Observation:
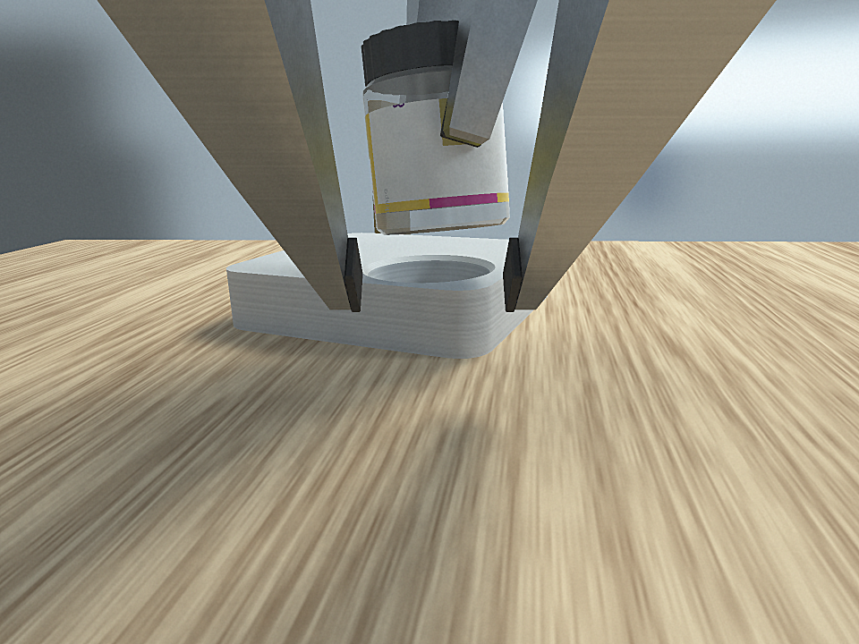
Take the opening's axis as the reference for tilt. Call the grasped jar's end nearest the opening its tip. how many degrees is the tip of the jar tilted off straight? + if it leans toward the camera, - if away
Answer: +7°
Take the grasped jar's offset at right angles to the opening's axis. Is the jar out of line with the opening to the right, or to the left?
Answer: right
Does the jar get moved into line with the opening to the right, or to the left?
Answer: left
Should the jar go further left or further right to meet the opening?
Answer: left
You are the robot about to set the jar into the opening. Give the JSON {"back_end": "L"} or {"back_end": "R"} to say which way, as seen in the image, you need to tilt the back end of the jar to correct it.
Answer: {"back_end": "R"}
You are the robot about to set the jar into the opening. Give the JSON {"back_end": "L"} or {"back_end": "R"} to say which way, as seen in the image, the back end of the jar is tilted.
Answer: {"back_end": "L"}
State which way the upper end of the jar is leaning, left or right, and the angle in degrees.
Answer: Left, 4 degrees
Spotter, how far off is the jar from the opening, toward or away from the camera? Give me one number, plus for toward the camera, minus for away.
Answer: +20.8 mm
